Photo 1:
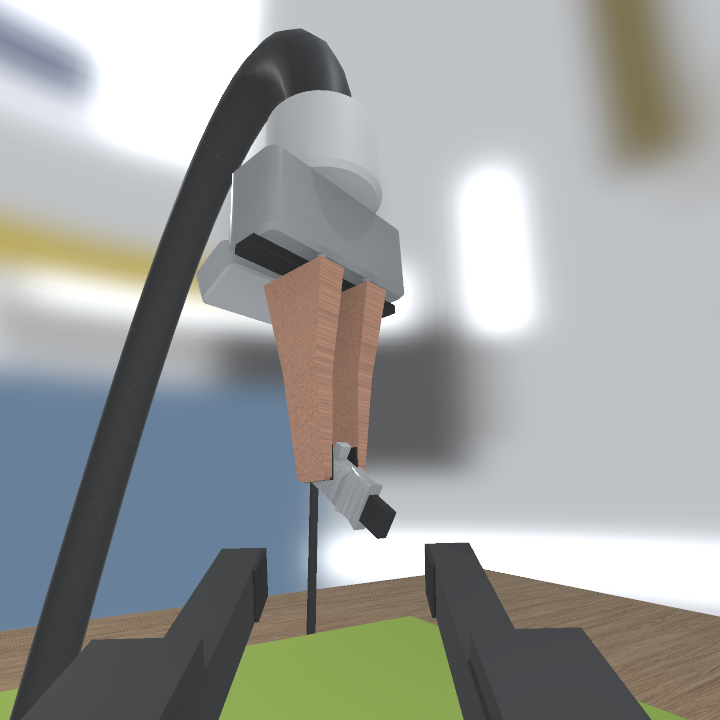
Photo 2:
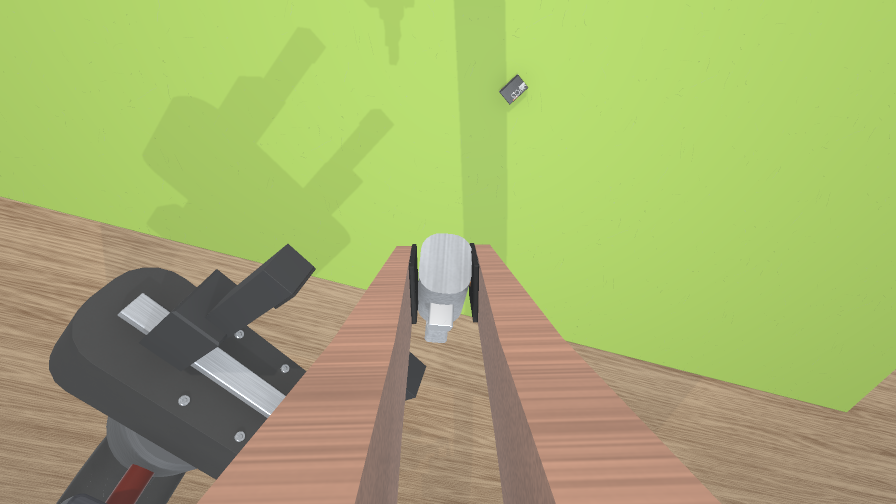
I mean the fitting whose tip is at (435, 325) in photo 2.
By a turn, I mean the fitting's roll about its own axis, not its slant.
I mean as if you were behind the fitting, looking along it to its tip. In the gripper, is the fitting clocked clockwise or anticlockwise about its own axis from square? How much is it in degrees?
5° clockwise

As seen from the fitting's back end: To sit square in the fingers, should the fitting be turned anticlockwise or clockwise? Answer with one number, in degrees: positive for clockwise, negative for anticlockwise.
-5

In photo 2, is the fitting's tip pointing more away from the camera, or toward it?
Away

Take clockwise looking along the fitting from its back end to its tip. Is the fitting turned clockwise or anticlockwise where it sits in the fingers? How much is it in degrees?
5° clockwise
